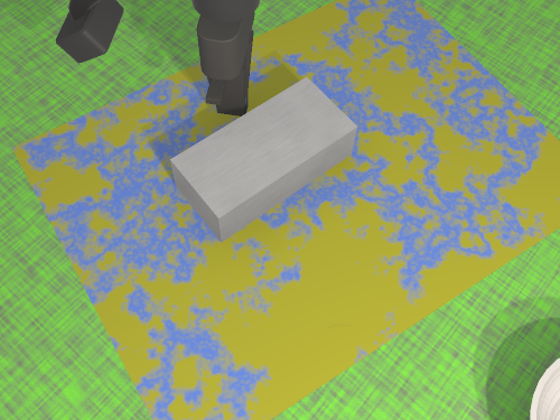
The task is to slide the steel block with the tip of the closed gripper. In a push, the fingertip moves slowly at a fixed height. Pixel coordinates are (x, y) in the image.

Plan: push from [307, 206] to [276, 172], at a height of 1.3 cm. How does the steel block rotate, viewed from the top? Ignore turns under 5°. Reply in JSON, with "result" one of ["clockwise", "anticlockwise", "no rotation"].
{"result": "no rotation"}
